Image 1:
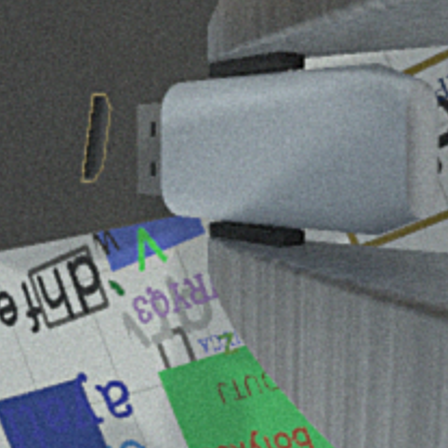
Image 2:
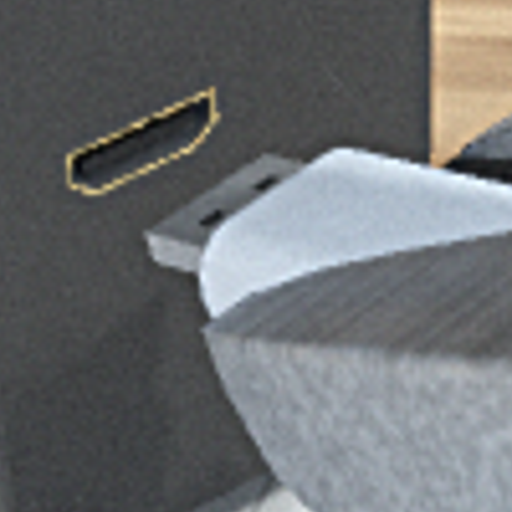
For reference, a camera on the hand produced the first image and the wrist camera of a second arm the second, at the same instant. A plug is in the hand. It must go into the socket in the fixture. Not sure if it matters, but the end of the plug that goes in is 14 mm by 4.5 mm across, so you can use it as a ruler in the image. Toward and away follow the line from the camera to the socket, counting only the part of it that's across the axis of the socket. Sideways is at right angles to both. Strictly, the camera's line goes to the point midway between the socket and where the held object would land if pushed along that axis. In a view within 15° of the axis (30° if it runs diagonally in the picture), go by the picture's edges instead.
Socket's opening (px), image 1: (96, 138)
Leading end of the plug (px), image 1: (147, 149)
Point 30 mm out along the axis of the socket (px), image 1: (255, 175)
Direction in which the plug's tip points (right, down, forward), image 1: [-0.72, 0.00, 0.70]
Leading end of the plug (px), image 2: (210, 215)
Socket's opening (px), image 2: (143, 146)
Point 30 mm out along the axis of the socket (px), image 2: (354, 341)
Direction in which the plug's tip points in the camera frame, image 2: [-0.72, -0.20, 0.66]
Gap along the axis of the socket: 10.0 mm
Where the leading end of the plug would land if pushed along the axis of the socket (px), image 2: (144, 153)
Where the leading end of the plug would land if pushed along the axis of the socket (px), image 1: (100, 137)
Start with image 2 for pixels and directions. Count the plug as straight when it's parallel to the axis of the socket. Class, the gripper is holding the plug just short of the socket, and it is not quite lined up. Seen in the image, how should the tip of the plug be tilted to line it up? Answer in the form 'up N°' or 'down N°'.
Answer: up 19°
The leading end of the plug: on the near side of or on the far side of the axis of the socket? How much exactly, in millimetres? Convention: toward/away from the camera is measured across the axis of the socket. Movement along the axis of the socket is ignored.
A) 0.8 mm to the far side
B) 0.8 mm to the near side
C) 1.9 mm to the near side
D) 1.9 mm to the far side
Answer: A
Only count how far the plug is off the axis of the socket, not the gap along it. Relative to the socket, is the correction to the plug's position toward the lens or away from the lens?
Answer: Toward the lens
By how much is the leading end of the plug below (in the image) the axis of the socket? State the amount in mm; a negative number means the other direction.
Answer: 0.4
